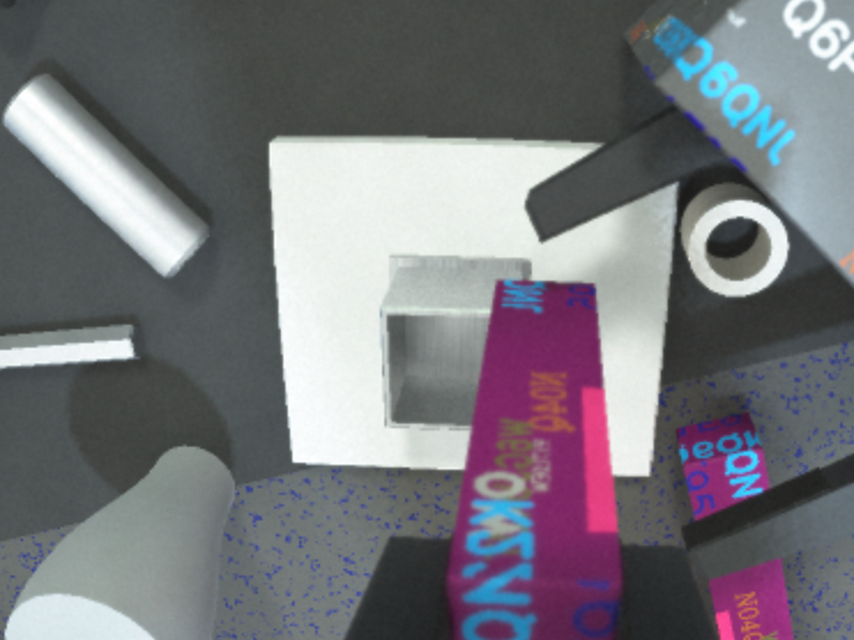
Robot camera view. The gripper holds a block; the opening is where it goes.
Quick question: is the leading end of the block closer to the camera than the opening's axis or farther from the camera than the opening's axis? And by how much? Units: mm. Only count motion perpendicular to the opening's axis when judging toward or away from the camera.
Closer, 13 mm
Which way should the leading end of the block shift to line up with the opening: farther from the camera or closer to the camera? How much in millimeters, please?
Farther, 13 mm
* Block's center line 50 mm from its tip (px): [538, 461]
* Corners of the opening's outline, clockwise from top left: [386, 314], [509, 318], [507, 427], [390, 422]
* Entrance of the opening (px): [448, 372]
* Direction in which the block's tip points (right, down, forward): [-0.02, -0.47, 0.88]
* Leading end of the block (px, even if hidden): [544, 325]
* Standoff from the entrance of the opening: 0 mm
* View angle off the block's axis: 22.9 degrees
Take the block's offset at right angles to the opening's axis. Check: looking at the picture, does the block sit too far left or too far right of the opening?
Too far right
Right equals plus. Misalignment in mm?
17 mm
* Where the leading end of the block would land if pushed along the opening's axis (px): [544, 324]
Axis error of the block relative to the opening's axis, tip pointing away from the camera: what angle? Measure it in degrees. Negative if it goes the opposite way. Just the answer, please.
0.0
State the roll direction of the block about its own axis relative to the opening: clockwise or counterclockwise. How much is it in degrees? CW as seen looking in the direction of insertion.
0.0 degrees
